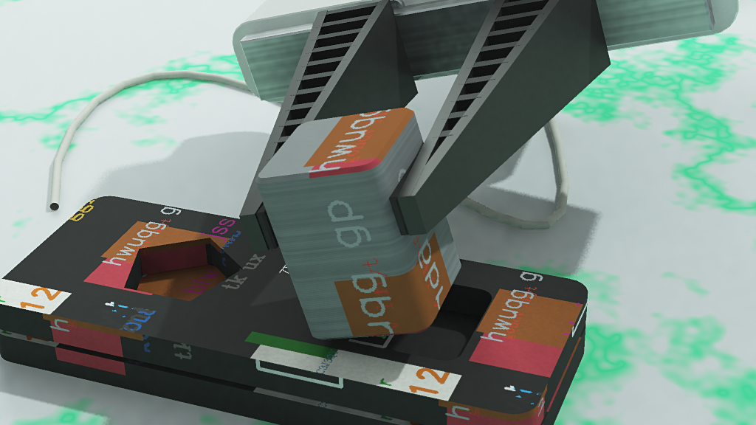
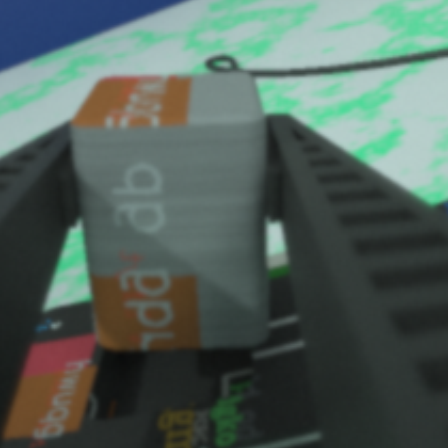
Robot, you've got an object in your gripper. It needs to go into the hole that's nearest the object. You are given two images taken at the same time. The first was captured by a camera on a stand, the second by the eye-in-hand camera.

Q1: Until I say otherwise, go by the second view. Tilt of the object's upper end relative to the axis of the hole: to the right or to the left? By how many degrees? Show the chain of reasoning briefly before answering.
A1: Leading end at (184, 306)
30 mm back along its center line: (173, 142)
If it were straight, that would be at (121, 151)
The difference has a component of 51.1 px to the right
At about 6.39 px/mm, that's 51.1 / 6.39 = 8.0 mm
Its upper end leans asin(8.0 / 30) = 15° that way, so its leading end points to the left
So: 15° right
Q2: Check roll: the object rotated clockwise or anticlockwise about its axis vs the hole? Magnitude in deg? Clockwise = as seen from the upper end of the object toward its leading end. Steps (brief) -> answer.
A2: Across its leading end, its midline runs from (110, 307) to (259, 303)
Matched to the hole, that would run from (111, 305) to (259, 305)
So it's rolled about 3° anticlockwise
So: 3° anticlockwise
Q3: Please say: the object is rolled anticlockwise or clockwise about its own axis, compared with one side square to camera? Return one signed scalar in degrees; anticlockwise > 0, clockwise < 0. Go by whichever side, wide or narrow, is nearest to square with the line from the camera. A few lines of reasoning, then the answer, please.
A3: Across its leading end, its midline runs from (110, 307) to (259, 303)
Square to the camera, that would run from (110, 309) to (259, 300)
So it's rolled about 4° clockwise
So: -4
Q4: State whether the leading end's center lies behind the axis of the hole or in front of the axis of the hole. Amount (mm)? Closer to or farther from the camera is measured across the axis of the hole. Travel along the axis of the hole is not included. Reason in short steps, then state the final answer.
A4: The second view: leading end at (184, 306), hole at (172, 355)
The first view: leading end at (388, 302), hole at (415, 314)
Let g be the gap along the axis, d the offset away from the second view's camera, and s the offset to the right in the second view
s ≈ 5.3 mm
In the second view it looks 7.1 mm out along the axis: 0.83 g + 0.56 d - 0.01 s = 7.1
In the first view it looks 2.5 mm out along the axis: 0.82 g - 0.57 d + 0.02 s = 2.5
Solving: g = 5.8 mm, d = 4.2 mm
So: 4.2 mm behind
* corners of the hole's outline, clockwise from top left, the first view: (378, 269), (496, 292), (456, 363), (330, 337)
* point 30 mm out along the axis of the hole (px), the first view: (413, 192)
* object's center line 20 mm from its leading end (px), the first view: (360, 220)
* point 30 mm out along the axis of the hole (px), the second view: (105, 205)
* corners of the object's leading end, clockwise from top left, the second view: (119, 271), (254, 267), (264, 345), (100, 349)
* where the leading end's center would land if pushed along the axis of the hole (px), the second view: (195, 332)
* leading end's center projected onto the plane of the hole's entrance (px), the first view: (389, 325)
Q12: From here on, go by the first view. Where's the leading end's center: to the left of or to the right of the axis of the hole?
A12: left
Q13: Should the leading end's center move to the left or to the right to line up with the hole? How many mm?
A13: 5.6 mm right
